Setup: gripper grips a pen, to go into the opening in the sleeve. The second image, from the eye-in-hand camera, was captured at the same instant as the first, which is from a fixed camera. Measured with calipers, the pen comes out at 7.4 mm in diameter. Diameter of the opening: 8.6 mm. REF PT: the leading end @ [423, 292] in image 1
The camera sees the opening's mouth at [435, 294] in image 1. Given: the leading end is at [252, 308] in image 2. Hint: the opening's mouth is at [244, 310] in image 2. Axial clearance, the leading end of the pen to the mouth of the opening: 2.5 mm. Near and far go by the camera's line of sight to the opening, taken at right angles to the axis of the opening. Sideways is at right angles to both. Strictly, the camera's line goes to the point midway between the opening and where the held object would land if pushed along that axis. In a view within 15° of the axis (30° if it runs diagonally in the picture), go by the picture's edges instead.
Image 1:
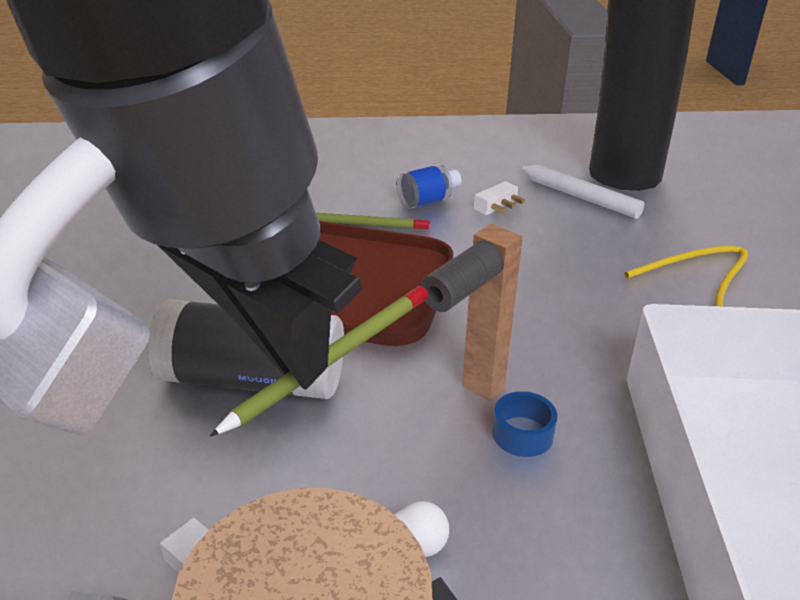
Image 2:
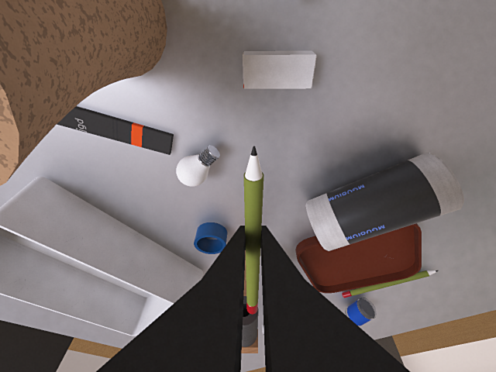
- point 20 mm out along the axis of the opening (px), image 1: [408, 313]
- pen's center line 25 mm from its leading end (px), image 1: [388, 315]
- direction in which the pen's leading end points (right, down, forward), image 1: [0.65, -0.43, 0.63]
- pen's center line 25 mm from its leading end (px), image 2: [252, 291]
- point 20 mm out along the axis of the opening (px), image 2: [243, 296]
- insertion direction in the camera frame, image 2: [0.00, 0.78, 0.63]
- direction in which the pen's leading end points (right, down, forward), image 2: [-0.01, 0.78, 0.63]
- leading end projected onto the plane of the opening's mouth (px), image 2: [252, 310]
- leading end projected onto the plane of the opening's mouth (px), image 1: [426, 289]

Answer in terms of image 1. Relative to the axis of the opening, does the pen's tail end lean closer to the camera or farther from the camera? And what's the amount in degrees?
0°

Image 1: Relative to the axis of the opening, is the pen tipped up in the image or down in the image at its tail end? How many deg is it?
0°

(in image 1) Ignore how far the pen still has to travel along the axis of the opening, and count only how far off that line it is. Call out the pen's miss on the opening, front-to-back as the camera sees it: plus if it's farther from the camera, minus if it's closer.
+4 mm

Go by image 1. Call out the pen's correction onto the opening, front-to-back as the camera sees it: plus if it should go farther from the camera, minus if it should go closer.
-4 mm
